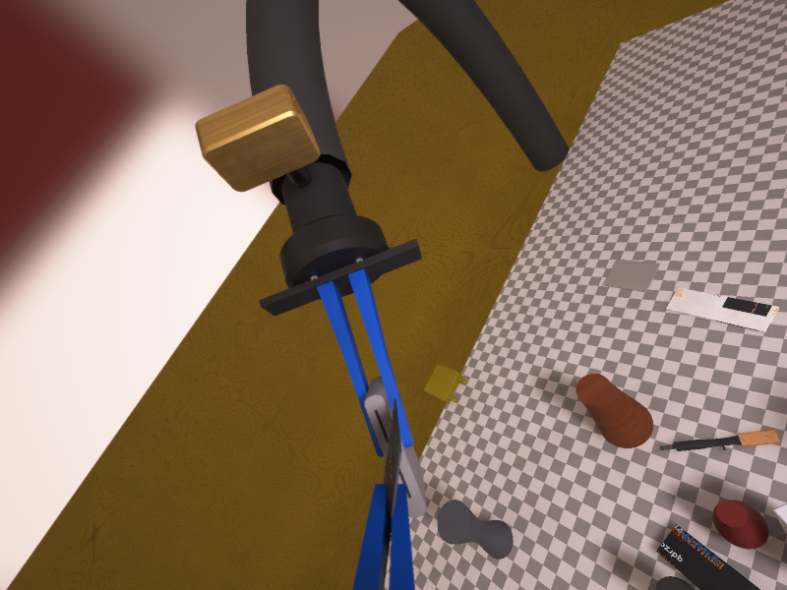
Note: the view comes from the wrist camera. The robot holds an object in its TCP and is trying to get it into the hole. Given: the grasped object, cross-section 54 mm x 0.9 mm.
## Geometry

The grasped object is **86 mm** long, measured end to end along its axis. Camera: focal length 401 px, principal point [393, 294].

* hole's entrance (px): [393, 454]
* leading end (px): [388, 446]
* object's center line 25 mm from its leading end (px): [389, 463]
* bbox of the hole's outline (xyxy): [374, 410, 411, 497]
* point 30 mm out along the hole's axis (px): [391, 480]
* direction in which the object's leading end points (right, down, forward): [-0.02, 0.04, 1.00]
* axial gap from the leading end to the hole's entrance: 3 mm
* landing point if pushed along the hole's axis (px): [388, 444]
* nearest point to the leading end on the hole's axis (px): [392, 456]
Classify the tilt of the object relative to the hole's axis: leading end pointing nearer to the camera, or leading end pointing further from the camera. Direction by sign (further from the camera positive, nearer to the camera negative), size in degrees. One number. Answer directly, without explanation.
5.0
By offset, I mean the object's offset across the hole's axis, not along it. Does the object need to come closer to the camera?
No.
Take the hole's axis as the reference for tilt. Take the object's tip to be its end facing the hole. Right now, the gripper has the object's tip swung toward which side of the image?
Left
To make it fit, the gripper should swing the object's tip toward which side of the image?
Right
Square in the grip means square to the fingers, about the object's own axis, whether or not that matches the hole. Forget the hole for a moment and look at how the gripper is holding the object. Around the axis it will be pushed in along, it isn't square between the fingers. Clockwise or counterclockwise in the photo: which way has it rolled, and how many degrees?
clockwise, 8.2 degrees
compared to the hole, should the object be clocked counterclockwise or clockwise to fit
counterclockwise
